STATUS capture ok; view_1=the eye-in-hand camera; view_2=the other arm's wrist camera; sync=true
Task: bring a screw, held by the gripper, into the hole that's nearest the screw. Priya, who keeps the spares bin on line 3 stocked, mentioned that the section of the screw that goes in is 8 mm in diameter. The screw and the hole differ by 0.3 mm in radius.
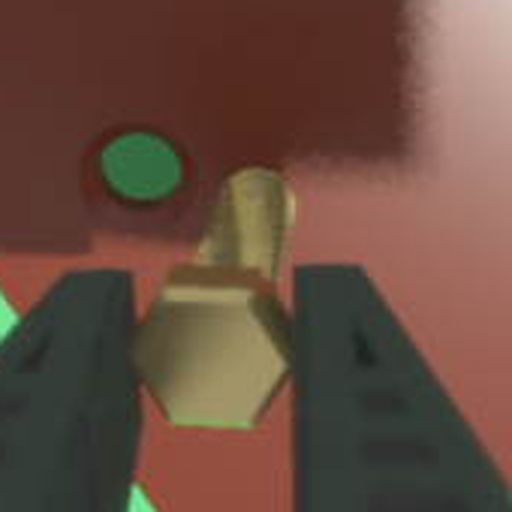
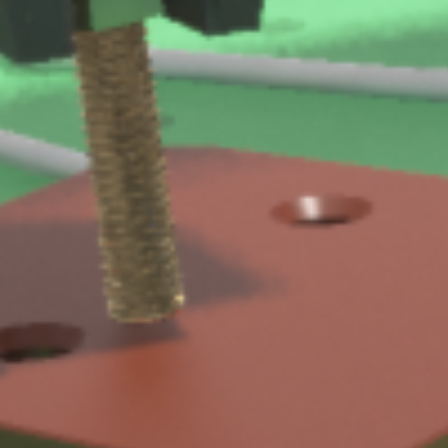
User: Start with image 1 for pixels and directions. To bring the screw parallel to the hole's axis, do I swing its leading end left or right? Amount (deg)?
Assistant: 4° left
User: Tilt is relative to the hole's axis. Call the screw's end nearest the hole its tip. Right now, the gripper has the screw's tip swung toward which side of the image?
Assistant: Right
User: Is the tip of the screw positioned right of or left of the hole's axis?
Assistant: right
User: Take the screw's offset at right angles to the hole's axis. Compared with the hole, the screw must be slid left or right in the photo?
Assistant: Left
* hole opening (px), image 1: (137, 179)
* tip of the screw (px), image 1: (257, 203)
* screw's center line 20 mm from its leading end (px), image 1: (232, 284)
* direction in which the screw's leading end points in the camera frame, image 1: [0.19, -0.45, 0.87]
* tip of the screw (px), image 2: (147, 311)
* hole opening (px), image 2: (30, 342)
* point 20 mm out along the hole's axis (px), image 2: (11, 144)
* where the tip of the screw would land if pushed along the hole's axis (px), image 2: (147, 325)
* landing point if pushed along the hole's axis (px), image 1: (258, 198)
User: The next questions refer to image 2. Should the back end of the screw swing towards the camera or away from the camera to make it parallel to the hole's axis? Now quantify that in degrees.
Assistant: 1° away
